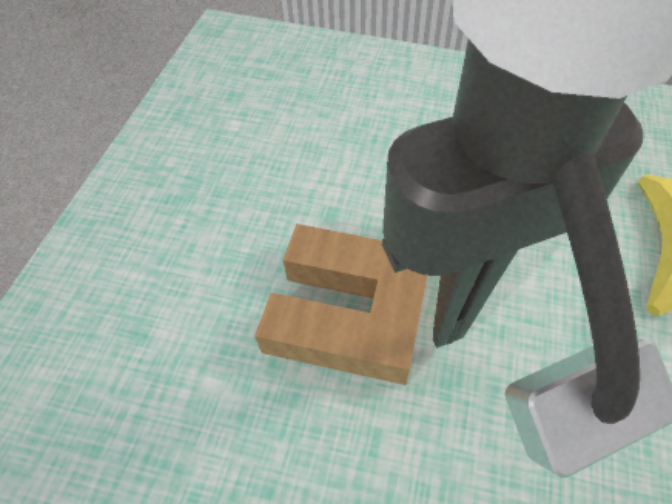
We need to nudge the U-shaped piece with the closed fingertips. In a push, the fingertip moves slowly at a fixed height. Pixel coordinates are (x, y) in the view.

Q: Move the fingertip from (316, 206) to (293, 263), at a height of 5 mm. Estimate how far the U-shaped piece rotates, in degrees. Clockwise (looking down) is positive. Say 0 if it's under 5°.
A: -15
